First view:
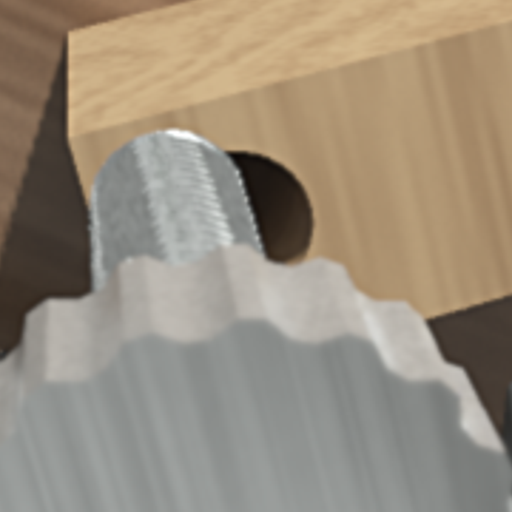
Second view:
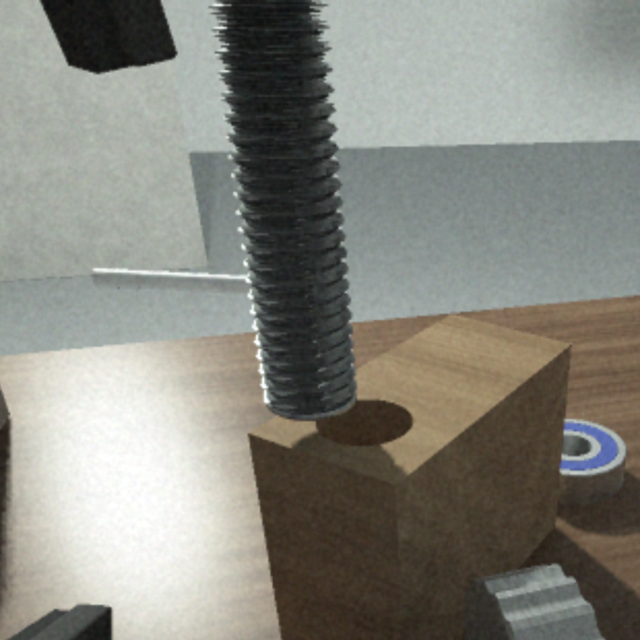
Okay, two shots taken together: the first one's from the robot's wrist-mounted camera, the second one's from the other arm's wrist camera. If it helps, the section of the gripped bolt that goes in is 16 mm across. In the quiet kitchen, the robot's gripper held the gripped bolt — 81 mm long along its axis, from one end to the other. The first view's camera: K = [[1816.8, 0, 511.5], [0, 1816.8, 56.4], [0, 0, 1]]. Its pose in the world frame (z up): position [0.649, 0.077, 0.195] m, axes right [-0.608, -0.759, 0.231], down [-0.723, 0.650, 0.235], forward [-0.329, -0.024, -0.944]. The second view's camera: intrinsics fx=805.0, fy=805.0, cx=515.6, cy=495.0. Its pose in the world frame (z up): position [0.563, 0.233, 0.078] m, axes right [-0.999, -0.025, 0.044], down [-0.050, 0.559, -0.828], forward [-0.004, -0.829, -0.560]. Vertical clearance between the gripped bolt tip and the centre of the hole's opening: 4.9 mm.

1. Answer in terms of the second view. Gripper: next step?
Shift the gripped bolt 8.8 mm to the right. Then guide it straight in.
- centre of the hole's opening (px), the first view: [233, 227]
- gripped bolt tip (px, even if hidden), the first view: [166, 201]
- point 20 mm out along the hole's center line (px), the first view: [251, 293]
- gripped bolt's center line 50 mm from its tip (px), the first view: [199, 401]
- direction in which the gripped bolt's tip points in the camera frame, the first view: [-0.23, -0.24, 0.94]
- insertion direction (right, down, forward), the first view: [-0.23, -0.23, 0.94]
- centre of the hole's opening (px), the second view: [365, 421]
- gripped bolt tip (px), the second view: [312, 401]
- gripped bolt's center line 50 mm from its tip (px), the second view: [276, 78]
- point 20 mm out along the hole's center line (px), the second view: [357, 315]
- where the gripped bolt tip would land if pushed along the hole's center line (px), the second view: [314, 425]
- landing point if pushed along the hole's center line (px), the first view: [164, 186]
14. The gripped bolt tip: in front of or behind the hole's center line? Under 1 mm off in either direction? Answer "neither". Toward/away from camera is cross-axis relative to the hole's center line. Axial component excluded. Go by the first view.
in front
